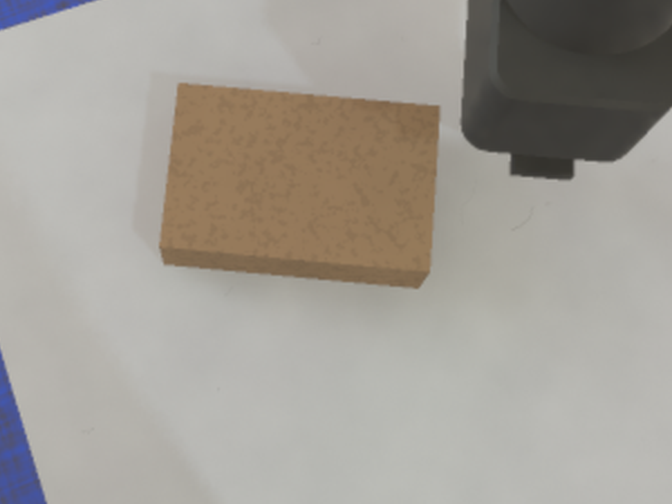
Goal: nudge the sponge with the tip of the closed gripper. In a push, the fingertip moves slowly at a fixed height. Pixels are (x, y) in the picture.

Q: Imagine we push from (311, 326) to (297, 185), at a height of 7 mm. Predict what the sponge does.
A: It slides along with almost no turn.

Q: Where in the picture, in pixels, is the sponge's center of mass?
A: (299, 186)

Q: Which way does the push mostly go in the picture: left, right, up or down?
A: up
